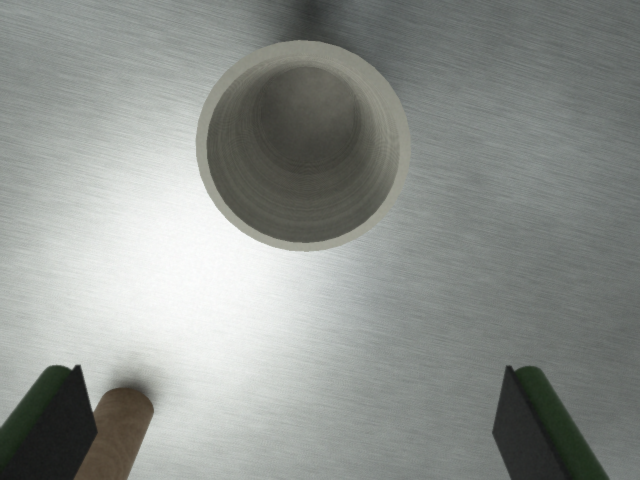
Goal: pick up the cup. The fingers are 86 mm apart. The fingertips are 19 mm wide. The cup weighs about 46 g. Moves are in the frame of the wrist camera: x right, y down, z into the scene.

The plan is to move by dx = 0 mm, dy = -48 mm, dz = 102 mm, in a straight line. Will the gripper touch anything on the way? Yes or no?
No
